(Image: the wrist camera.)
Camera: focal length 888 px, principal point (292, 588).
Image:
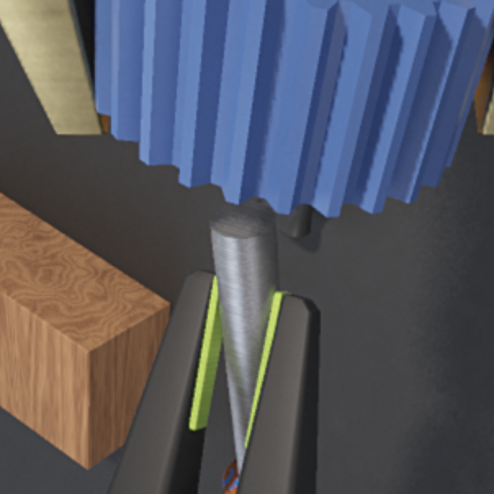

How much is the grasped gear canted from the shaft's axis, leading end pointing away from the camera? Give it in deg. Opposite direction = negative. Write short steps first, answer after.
Leading end at (278, 107)
10 mm back along its center line: (290, 31)
If it were straight, that would be at (275, 29)
The difference has a component of 1.0 px toward the camera
At about 3.34 px/mm, that's 1.0 / 3.34 = 0.3 mm
Its tail end leans asin(0.3 / 10) = 2° that way, so its leading end points away from the camera
So: +2
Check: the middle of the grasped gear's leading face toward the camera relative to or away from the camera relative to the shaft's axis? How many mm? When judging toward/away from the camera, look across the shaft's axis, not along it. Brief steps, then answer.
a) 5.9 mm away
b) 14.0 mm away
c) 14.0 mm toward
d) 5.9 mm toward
Leading end at (278, 107), shaft at (243, 219)
Gap along the axis ≈ 25.0 mm
Pushed straight on, it lands at (284, 265)
Its miss has a component of 48.1 px toward the camera
Scale that way ≈ 3.44 px/mm
Offset = 48.1 / 3.44 = 14.0 mm
So: c
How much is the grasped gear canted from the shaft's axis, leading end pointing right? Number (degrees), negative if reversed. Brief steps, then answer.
Leading end at (278, 107)
10 mm back along its center line: (290, 31)
If it were straight, that would be at (275, 29)
The difference has a component of 15.3 px right
At about 7.62 px/mm, that's 15.3 / 7.62 = 2.0 mm
Its tail end leans asin(2.0 / 10) = 12° that way, so its leading end points left
So: -12
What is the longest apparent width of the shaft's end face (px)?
67
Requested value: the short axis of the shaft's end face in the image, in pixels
37
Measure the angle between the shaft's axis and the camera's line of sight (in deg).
59
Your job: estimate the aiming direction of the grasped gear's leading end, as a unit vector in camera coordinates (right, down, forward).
[-0.17, 0.57, 0.81]
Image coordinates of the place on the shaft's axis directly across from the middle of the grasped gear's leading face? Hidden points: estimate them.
(230, 64)
